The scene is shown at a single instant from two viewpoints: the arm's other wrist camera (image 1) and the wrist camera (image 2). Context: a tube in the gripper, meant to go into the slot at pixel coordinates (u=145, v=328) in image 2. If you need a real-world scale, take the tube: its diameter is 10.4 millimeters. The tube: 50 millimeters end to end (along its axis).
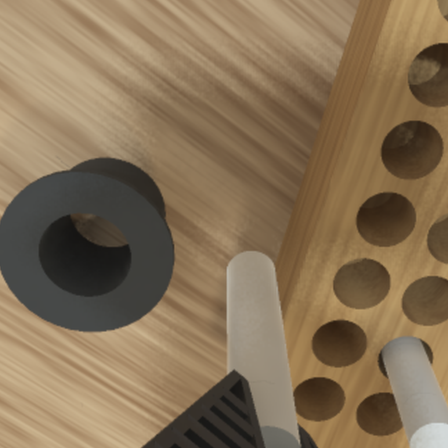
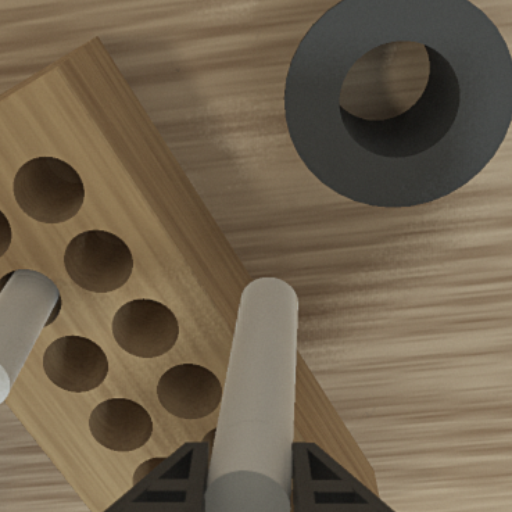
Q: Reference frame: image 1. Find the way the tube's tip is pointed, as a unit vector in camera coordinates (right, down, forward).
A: [-0.04, -0.37, 0.93]
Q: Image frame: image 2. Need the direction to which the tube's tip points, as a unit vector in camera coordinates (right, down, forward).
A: [0.09, -0.33, 0.94]
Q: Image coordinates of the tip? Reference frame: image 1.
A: (250, 270)
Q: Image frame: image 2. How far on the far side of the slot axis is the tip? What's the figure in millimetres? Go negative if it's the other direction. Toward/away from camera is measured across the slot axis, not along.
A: -15
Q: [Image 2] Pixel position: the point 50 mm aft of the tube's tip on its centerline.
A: (246, 505)
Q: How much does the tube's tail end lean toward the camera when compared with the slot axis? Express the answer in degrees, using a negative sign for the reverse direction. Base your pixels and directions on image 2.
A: -1
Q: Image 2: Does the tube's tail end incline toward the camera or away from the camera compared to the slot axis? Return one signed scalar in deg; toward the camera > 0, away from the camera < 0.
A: -1
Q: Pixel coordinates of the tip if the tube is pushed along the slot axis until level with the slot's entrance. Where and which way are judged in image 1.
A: (251, 248)
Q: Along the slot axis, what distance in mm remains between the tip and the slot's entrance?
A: 10 mm
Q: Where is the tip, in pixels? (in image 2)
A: (269, 300)
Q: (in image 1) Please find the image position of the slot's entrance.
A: (361, 284)
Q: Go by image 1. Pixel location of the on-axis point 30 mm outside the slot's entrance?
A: (386, 364)
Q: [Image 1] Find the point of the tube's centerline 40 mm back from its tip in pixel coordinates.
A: (260, 403)
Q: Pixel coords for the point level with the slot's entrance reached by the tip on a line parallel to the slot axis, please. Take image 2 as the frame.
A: (269, 275)
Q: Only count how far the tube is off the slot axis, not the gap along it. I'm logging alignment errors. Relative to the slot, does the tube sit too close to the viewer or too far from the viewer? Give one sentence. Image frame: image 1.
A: It sits too close to the viewer.
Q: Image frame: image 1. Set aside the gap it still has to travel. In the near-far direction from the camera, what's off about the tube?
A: It's too near the camera.
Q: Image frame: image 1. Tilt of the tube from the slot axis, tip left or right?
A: Left
